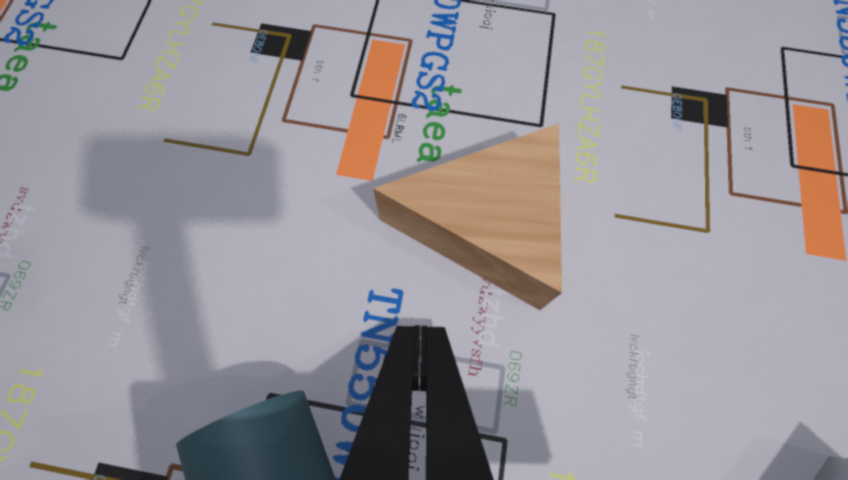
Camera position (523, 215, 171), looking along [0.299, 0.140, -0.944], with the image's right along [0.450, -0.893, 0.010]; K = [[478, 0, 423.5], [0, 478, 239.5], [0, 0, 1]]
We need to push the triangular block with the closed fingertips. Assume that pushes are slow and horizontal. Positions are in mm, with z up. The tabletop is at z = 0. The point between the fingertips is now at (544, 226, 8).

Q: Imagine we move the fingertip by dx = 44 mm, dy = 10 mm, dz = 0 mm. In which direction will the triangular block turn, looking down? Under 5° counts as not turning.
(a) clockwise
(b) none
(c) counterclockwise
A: a
